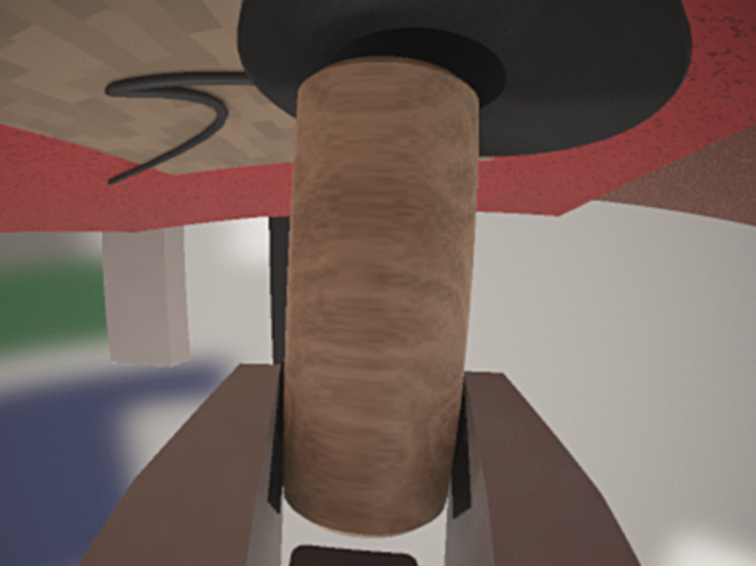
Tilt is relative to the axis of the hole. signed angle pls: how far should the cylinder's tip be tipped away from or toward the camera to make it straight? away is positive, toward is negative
+7.4°
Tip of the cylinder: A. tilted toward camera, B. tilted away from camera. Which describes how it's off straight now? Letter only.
A
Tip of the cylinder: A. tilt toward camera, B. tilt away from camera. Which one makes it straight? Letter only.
B
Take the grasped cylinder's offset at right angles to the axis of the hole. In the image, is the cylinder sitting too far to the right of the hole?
No
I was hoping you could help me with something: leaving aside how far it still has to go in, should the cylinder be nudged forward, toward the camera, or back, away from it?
back
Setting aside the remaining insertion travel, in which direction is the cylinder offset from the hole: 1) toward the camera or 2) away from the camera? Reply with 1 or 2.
1
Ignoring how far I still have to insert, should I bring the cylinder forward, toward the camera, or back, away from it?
I should bring it back.
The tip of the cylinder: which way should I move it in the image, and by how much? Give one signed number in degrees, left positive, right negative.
1.9°
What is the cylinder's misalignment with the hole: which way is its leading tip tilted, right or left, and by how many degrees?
Right, 1.9 degrees
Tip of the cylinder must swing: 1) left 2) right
1
